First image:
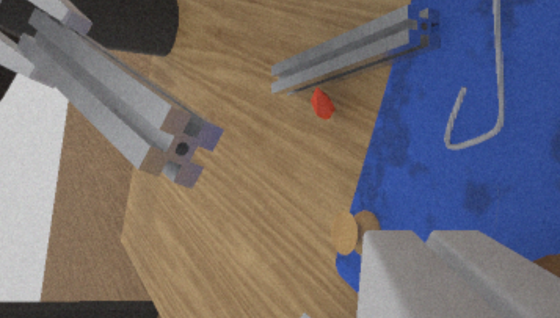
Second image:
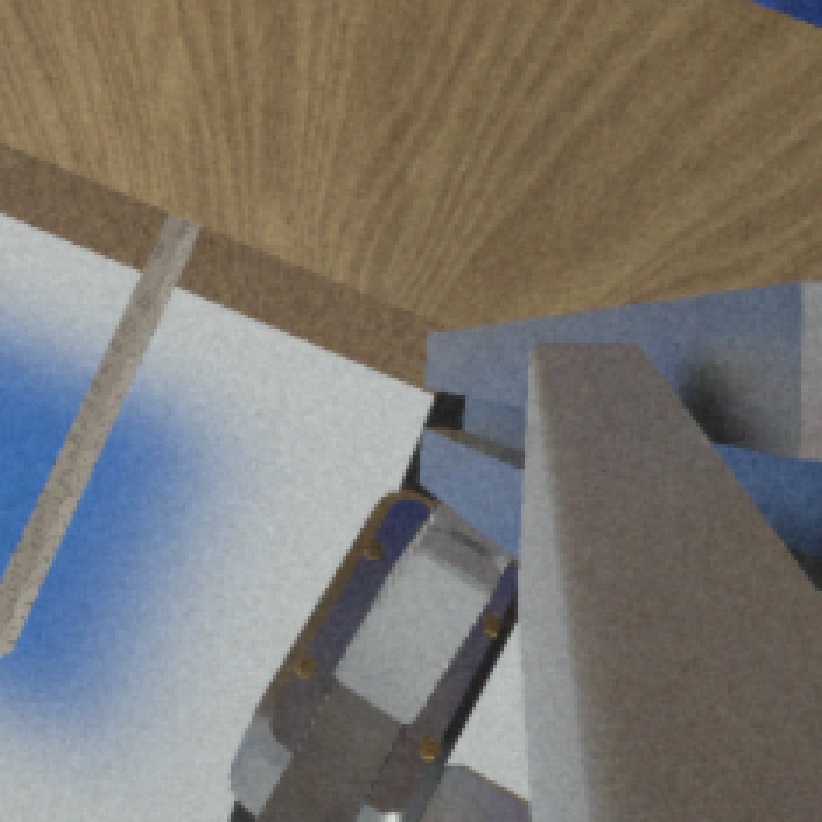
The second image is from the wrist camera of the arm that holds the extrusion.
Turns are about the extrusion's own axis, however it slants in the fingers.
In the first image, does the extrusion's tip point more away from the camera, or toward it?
toward

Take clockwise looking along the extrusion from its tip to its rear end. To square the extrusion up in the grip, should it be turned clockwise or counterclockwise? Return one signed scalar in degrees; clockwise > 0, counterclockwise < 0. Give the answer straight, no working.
4

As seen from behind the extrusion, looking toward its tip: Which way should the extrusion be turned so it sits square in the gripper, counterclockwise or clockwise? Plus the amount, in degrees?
counterclockwise, 4°

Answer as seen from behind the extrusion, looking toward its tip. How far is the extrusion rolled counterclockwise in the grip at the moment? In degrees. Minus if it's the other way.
-4
